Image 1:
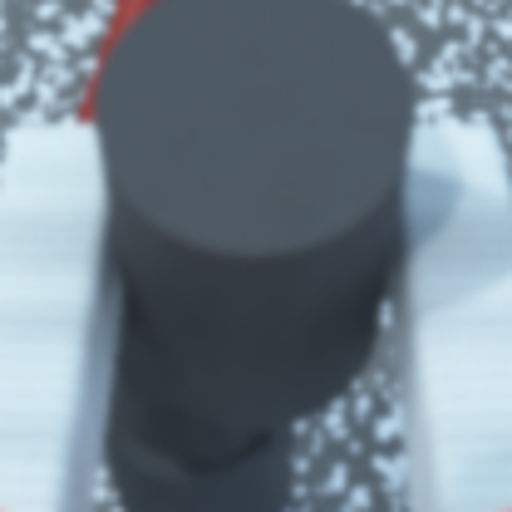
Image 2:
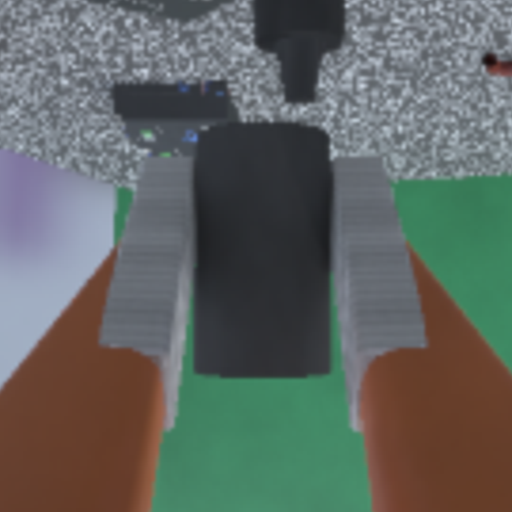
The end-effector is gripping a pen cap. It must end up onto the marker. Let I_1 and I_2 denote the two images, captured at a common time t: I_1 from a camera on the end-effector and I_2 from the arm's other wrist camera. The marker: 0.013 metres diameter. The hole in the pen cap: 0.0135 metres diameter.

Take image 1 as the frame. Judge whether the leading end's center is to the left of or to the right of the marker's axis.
right
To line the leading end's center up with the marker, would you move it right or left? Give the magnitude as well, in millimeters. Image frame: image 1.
left, 4.5 mm
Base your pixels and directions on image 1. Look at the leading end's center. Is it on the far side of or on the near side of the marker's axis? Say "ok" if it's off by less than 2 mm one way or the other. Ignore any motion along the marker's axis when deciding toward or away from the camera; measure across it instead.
near side
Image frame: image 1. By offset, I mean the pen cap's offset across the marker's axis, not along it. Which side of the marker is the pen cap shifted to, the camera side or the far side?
The camera side, 3.6 mm.
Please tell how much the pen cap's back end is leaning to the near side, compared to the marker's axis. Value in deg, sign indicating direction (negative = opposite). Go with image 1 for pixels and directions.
0
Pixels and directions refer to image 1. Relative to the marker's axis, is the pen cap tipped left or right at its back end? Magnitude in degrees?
0°
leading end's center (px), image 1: [254, 314]
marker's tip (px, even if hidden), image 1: [186, 293]
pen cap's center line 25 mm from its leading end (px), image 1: [254, 141]
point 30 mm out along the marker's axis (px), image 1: [167, 84]
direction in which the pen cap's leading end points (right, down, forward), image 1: [0.02, 0.58, 0.81]
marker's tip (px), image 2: [299, 101]
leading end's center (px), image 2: [263, 134]
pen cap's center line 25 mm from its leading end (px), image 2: [262, 340]
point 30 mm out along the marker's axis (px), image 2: [300, 339]
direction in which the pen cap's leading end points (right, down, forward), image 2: [0.01, -0.95, 0.30]
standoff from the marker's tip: 4.8 mm
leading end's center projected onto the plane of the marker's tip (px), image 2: [263, 95]
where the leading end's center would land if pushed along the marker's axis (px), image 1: [254, 339]
